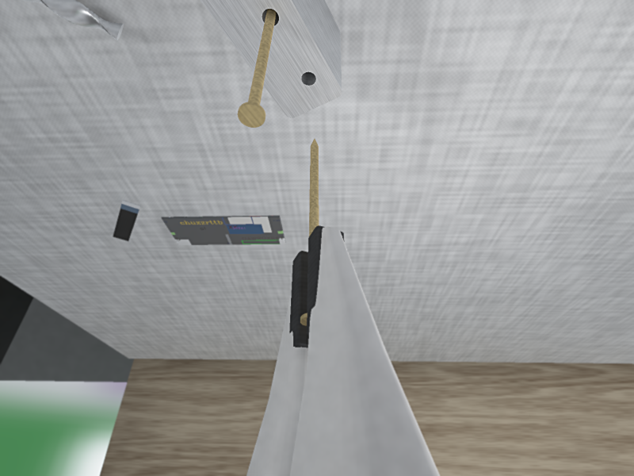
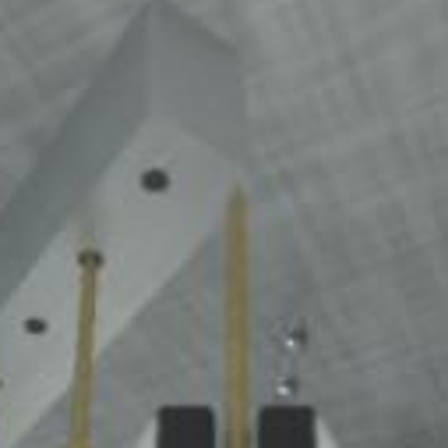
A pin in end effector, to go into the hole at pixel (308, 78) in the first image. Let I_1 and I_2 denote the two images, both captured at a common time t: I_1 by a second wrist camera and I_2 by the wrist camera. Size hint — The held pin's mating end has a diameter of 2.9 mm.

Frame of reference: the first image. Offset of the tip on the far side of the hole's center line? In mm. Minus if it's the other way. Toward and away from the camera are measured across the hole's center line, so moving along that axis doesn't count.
16

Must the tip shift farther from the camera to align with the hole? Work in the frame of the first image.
No

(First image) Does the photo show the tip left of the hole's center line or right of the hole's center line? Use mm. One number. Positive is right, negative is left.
3

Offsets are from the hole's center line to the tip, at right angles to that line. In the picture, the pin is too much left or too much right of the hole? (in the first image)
Too much right

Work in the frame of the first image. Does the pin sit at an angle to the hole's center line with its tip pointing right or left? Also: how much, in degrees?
Left, 1°

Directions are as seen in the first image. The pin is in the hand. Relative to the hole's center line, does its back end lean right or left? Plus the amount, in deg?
Right, 1°

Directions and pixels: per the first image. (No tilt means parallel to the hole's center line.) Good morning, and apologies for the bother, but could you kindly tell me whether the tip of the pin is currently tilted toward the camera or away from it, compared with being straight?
Away

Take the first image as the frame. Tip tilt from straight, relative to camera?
3° away from the camera.
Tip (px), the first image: (314, 138)
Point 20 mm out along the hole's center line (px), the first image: (306, 115)
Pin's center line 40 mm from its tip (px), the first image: (313, 223)
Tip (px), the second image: (236, 184)
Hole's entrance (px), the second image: (155, 181)
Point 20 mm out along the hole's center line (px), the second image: (155, 258)
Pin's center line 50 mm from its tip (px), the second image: (236, 435)
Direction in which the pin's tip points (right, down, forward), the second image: [0.00, -0.79, 0.61]
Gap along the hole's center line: 12 mm
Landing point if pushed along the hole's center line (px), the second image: (232, 138)
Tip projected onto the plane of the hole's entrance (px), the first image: (315, 117)
